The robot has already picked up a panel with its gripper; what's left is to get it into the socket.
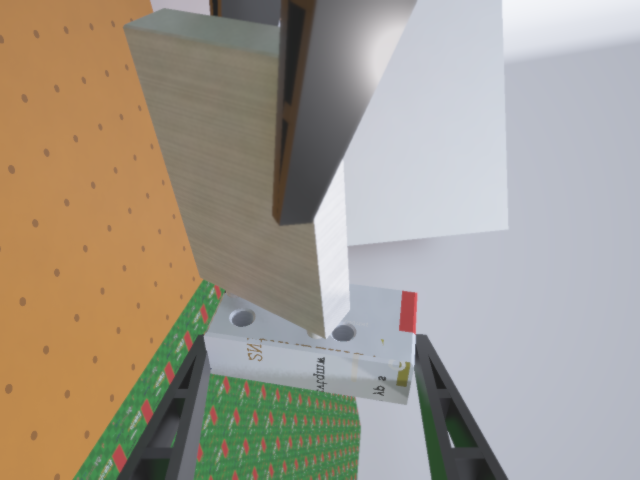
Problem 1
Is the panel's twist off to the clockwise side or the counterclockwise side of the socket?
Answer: clockwise

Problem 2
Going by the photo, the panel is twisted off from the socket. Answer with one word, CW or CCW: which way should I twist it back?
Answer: CCW

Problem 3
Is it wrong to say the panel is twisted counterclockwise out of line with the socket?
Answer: Yes

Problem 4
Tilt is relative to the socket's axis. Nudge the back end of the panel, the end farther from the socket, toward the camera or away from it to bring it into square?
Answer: Away from it

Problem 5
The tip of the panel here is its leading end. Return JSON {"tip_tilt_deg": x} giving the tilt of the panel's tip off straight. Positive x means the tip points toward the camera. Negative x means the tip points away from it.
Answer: {"tip_tilt_deg": -3}

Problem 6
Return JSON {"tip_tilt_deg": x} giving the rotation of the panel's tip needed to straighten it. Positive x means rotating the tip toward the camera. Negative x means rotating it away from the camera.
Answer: {"tip_tilt_deg": 3}

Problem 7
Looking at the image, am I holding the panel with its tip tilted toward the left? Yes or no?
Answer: No

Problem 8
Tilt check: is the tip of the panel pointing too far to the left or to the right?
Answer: right

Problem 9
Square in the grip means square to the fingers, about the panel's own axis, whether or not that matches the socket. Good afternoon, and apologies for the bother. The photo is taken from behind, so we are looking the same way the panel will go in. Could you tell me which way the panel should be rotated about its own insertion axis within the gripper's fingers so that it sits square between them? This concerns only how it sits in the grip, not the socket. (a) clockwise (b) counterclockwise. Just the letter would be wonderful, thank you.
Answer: a

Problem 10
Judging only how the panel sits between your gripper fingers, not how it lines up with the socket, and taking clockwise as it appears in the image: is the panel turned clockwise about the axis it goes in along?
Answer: No

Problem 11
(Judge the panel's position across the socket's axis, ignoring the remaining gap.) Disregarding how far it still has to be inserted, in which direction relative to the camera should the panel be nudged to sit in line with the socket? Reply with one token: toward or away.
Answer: toward

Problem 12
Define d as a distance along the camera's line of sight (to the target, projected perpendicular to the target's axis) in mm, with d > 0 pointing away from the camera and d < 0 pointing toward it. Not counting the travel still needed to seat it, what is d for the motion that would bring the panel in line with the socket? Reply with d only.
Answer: -2.5

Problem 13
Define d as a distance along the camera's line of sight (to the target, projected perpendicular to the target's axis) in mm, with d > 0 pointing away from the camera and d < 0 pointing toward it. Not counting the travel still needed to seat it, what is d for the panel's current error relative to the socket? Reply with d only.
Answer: 2.5

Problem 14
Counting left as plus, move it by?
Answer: -4.3 mm

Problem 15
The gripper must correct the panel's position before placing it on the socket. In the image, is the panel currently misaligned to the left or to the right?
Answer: To the left
